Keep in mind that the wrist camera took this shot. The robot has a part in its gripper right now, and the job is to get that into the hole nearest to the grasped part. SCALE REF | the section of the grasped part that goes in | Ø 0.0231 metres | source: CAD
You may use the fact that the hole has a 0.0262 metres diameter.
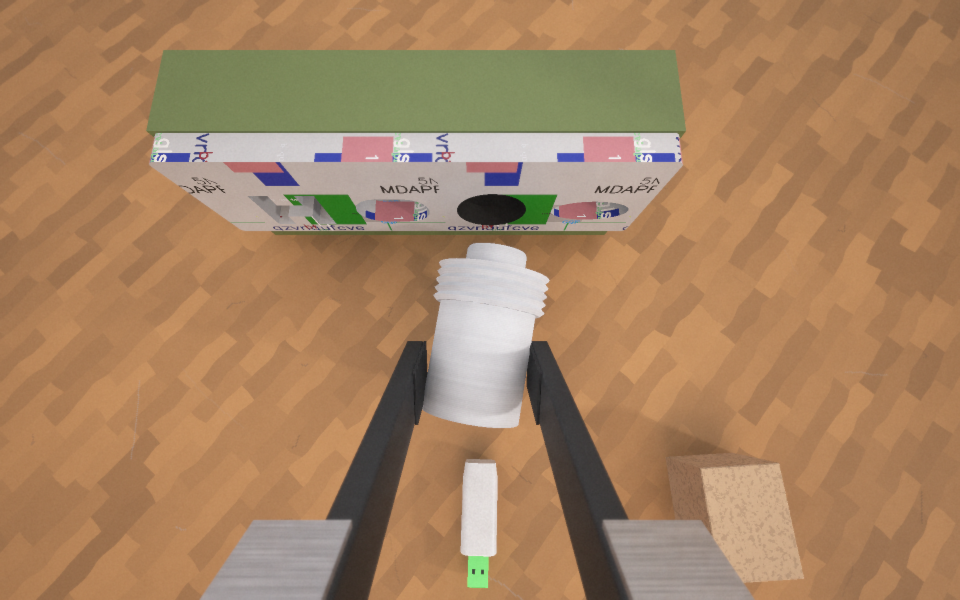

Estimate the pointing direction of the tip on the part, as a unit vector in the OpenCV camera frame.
[0.17, -0.98, 0.10]
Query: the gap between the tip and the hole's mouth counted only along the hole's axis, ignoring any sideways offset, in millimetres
13.9
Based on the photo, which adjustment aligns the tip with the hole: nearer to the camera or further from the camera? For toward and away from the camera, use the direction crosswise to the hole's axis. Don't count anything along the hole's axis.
nearer
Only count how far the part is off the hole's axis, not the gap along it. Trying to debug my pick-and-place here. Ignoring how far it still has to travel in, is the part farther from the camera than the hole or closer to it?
Farther
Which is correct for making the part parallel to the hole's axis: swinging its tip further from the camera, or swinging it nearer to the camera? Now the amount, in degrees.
7° further
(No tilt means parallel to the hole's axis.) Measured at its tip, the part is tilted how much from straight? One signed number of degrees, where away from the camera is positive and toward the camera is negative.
-7°
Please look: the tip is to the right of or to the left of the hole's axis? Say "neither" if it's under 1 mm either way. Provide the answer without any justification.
right
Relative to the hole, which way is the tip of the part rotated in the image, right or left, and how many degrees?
Right, 10 degrees
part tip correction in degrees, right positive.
-10
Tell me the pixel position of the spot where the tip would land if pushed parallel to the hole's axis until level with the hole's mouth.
[497, 218]
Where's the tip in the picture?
[497, 251]
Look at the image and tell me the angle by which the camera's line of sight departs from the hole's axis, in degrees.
64
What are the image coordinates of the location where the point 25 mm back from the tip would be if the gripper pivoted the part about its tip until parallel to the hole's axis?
[498, 314]
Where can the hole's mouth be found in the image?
[491, 211]
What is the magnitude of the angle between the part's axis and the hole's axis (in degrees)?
12
